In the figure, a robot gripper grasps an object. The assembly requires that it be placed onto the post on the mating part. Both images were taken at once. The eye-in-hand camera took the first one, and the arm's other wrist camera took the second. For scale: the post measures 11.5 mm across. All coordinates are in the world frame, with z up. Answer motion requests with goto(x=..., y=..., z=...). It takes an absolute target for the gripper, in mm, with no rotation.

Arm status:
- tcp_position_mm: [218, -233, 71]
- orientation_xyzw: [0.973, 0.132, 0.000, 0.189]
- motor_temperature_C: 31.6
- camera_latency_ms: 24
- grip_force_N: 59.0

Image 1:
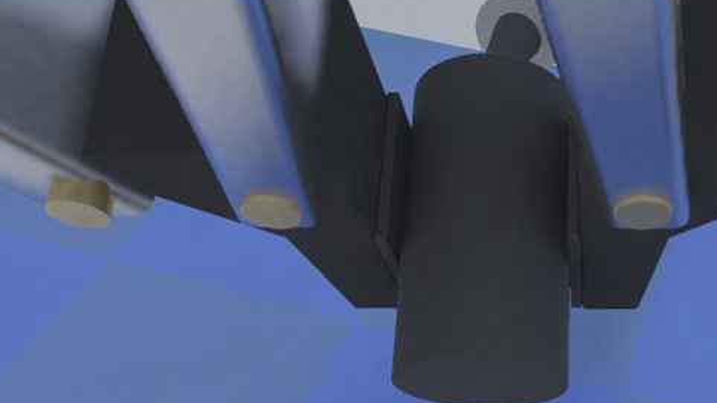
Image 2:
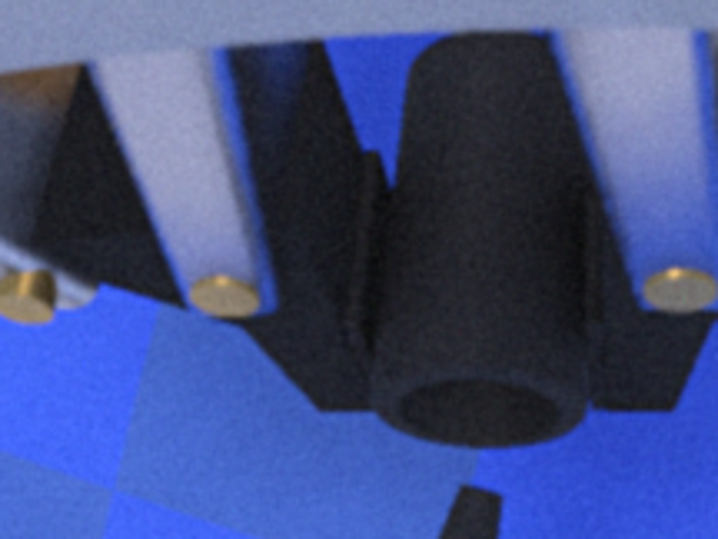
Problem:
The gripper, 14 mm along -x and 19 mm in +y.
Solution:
goto(x=204, y=-214, z=71)
